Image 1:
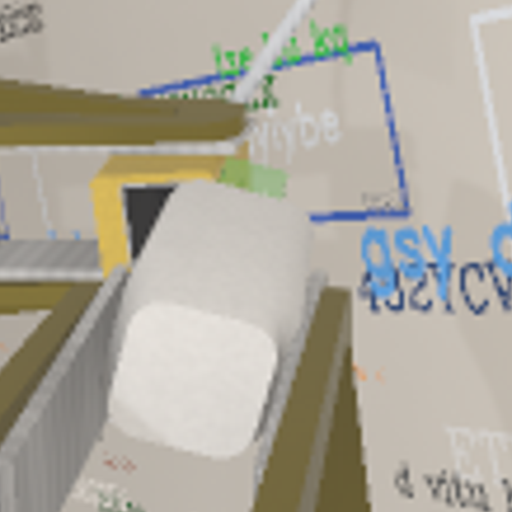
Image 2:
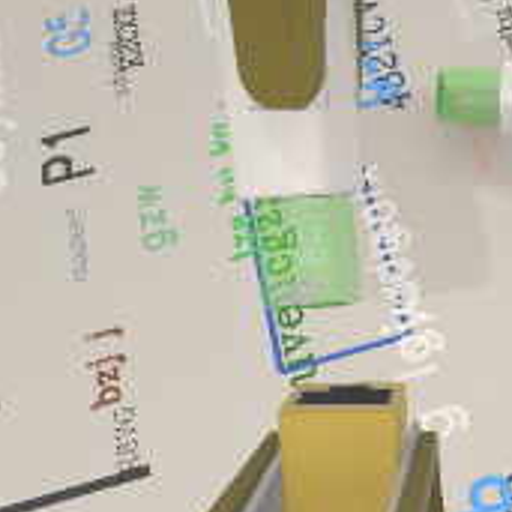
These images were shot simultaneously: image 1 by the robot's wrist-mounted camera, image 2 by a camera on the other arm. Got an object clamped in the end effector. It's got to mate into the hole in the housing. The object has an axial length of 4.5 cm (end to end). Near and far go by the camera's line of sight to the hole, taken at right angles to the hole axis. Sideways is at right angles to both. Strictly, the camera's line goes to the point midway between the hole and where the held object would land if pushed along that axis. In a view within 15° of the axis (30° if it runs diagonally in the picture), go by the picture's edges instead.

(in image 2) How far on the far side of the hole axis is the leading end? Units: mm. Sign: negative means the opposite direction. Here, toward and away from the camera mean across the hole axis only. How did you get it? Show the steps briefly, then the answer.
Image 2: leading end at (313,305), hole at (345,397)
Image 1: leading end at (244,213), hole at (158,234)
Let g be the gap along the axis, d the offset away from image 2's camera, and s the offset to the right in image 2
s ≈ -3.5 mm
In image 2 it looks 13.0 mm out along the axis: 0.96 g + 0.28 d = 13.0
In image 1 it looks -6.3 mm out along the axis: 0.42 g - 0.63 d + 0.65 s = -6.3
Solving: g = 9.8 mm, d = 12.9 mm
Answer: 12.9
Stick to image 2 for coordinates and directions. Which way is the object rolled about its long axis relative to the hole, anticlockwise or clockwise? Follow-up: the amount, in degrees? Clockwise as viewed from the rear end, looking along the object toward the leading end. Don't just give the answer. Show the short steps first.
Across its leading end, its midline runs from (278,306) to (350,304)
Matched to the hole, that would run from (272,308) to (355,302)
So it's rolled about 21° clockwise
Answer: 21° clockwise
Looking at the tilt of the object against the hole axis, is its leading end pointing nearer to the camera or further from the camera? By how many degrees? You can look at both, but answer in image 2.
5° nearer
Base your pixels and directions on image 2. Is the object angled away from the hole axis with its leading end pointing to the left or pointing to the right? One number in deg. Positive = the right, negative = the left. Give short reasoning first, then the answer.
Leading end at (313,305)
20 mm back along its center line: (297,160)
If it were straight, that would be at (305,159)
The difference has a component of 8.3 px to the left
At about 7.56 px/mm, that's 8.3 / 7.56 = 1.1 mm
Its rear end leans asin(1.1 / 20) = 3° that way, so its leading end points to the right
Answer: 3
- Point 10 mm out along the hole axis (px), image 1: (139,268)
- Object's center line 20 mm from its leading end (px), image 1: (225,274)
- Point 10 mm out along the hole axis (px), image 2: (341,321)
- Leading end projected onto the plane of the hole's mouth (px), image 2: (317,373)
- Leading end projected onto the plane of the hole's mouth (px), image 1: (258,182)
